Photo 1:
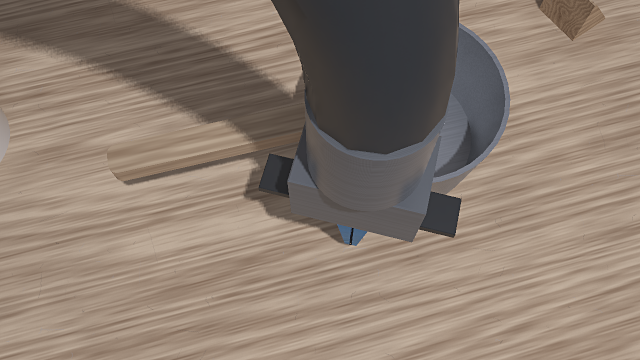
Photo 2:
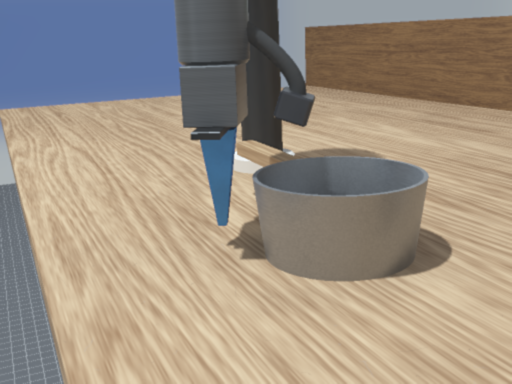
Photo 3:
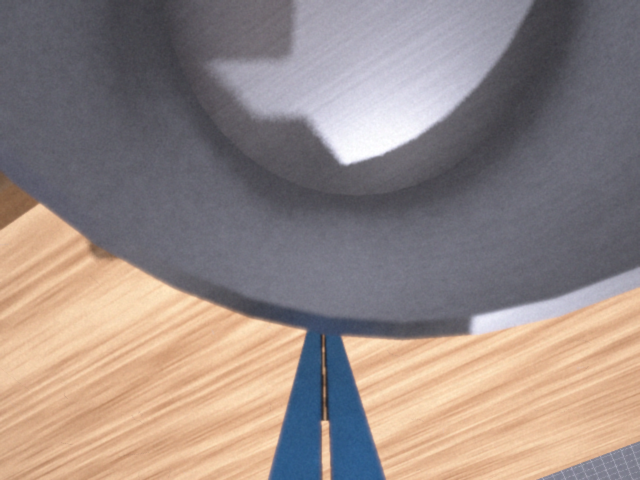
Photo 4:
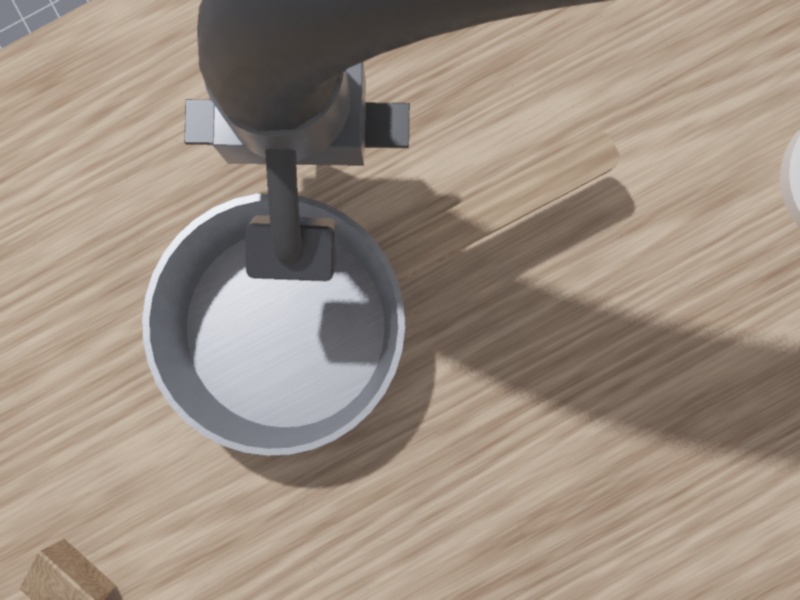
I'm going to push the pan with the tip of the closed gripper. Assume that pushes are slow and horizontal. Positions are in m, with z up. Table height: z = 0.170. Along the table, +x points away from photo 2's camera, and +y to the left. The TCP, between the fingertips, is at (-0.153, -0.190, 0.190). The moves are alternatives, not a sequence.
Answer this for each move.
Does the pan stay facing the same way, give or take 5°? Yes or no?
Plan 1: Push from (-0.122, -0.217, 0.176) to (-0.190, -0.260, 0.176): No
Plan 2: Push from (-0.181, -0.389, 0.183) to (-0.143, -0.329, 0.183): No
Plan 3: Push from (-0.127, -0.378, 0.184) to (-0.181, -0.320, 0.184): No
